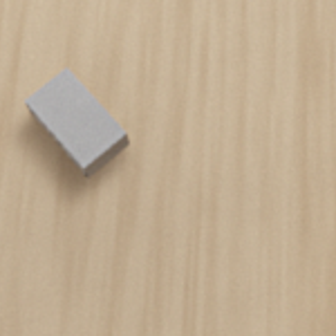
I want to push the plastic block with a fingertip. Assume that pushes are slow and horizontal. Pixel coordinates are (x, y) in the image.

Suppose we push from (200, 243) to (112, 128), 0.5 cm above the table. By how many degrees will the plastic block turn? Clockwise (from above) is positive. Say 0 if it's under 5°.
-28
